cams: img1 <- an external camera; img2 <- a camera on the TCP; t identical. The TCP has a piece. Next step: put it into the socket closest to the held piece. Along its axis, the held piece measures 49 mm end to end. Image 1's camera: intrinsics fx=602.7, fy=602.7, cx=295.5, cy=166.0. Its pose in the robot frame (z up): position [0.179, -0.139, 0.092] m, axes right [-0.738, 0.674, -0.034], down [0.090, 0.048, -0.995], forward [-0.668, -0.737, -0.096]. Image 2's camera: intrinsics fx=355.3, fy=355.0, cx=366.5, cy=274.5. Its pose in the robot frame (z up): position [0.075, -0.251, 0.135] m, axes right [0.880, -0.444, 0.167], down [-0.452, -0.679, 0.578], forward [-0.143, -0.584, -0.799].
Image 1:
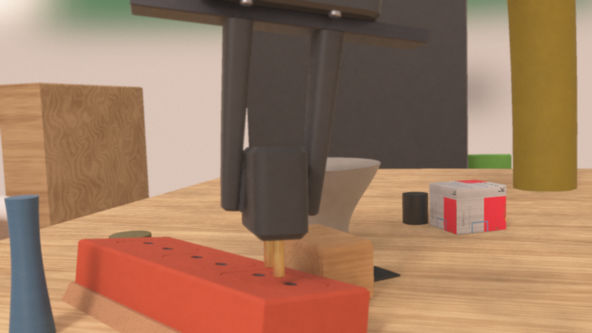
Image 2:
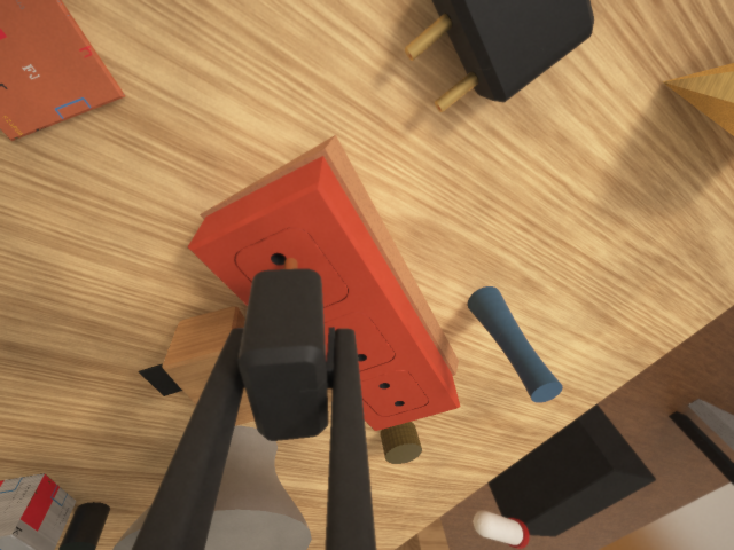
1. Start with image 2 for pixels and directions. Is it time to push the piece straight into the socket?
Not yet. Tilt the piece's back end 5.2° left, pivoting on its tip. Roll it 29.1° counterclockwise, as seen from its back end. Then push it straight in.
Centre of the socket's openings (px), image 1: (273, 279)
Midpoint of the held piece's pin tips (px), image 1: (274, 272)
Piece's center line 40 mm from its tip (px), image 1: (272, 170)
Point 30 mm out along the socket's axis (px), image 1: (279, 202)
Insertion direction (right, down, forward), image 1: [-0.07, 1.00, 0.00]
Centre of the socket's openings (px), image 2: (293, 277)
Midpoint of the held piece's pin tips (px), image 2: (293, 283)
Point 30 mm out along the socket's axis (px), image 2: (281, 340)
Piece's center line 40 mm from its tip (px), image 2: (289, 376)
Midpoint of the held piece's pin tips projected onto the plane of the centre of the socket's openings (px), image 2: (294, 278)
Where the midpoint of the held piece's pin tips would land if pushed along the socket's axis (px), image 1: (273, 279)
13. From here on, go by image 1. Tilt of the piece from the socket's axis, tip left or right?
Right
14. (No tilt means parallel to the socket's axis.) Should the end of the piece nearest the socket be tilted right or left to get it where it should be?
left
